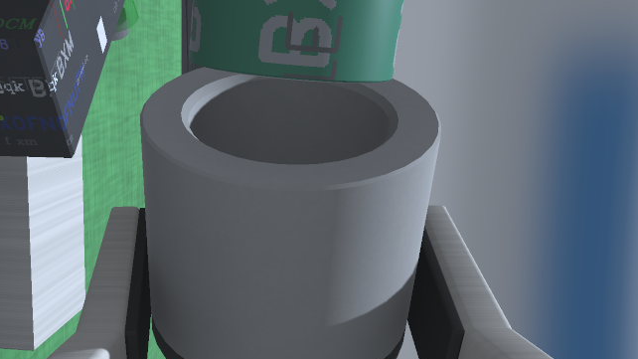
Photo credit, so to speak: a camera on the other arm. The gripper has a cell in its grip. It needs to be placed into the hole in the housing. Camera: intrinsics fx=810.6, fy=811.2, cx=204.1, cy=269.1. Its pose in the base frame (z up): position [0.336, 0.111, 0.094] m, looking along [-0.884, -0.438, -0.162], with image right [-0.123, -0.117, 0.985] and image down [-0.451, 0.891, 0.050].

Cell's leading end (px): x=289, y=71
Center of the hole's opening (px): x=288, y=112
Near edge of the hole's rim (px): x=286, y=160
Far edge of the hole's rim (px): x=291, y=73
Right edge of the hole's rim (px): x=390, y=116
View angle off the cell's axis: 85.4 deg
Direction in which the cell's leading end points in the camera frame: [-0.08, 0.94, 0.32]
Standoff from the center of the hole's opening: 7.3 mm
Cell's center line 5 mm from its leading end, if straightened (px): x=291, y=32
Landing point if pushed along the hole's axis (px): x=286, y=123
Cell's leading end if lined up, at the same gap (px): x=291, y=61
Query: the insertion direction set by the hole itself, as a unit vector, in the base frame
[-0.89, 0.46, -0.05]
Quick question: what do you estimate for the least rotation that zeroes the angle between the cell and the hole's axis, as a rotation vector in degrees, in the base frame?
[0, 2, 18]
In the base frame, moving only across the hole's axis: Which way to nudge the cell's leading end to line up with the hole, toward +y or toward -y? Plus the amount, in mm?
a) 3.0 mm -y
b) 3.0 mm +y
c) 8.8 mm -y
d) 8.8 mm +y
a
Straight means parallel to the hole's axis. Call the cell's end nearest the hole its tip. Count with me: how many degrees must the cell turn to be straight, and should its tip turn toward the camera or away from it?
17.7 degrees, away from the camera.
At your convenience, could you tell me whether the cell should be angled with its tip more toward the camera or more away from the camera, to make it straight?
Away
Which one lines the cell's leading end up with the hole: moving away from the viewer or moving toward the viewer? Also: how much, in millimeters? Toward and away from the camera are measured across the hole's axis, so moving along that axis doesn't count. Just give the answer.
Away, 3.4 mm
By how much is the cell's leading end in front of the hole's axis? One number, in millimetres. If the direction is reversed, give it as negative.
3.4
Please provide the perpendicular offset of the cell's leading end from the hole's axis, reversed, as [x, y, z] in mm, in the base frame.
[-1.6, -3.0, 0.0]
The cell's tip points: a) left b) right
a
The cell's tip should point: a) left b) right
b
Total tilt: 17.9 deg
